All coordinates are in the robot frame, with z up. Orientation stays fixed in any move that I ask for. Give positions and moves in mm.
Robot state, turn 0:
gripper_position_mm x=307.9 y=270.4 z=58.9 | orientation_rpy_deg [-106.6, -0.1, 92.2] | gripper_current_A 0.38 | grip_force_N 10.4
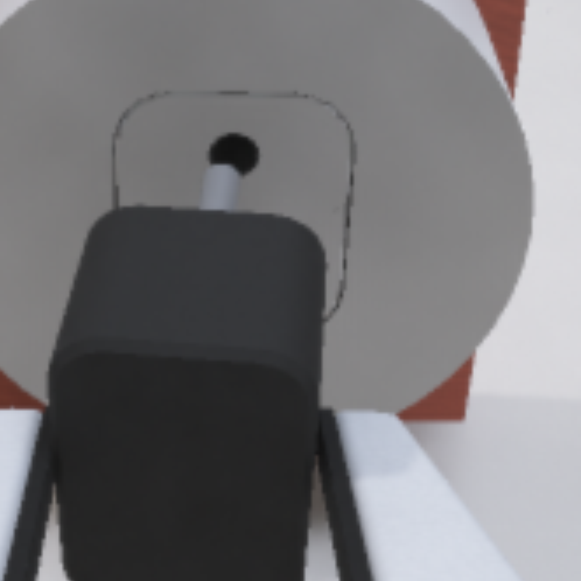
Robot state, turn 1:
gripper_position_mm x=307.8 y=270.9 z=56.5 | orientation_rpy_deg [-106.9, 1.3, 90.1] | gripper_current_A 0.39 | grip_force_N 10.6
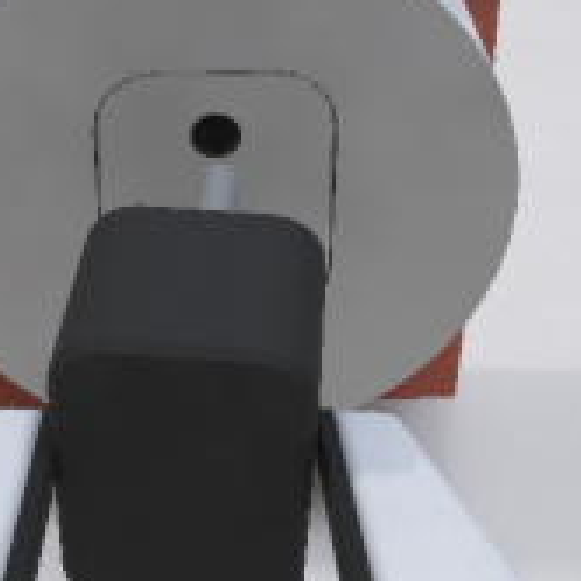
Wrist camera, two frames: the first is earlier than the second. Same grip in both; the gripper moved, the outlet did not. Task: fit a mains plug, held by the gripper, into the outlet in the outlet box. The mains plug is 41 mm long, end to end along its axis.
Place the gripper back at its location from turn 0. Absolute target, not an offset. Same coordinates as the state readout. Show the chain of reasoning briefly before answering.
Now at x=307.8 y=270.9 z=56.5
Move by x=0.1 y=-0.5 z=2.4
x: 307.8 + 0.1 = 307.9
y: 270.9 - 0.5 = 270.4
z: 56.5 + 2.4 = 58.9
Final answer: x=307.9 y=270.4 z=58.9
